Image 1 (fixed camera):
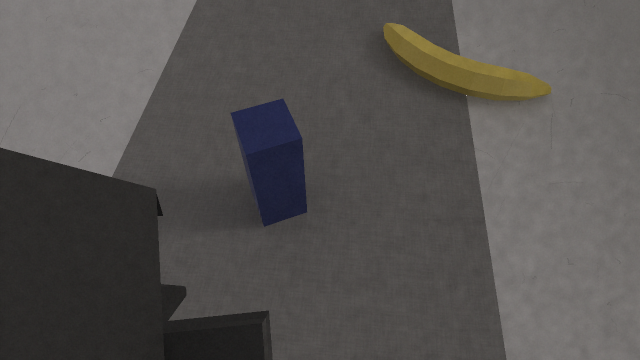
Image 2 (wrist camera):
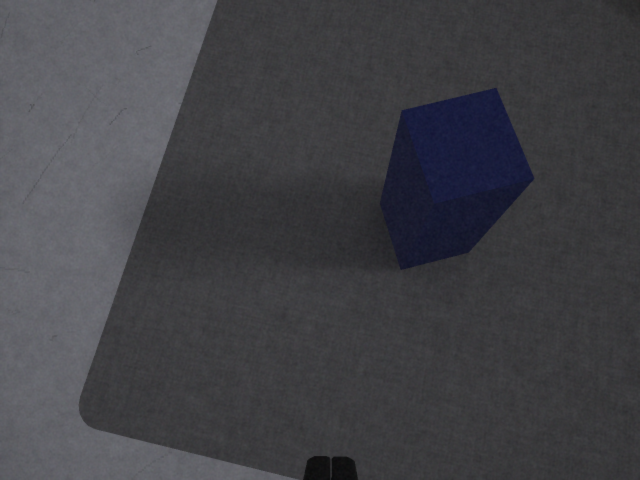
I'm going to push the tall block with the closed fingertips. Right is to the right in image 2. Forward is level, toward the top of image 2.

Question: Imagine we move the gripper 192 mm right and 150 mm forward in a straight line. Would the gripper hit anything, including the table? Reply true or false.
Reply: false
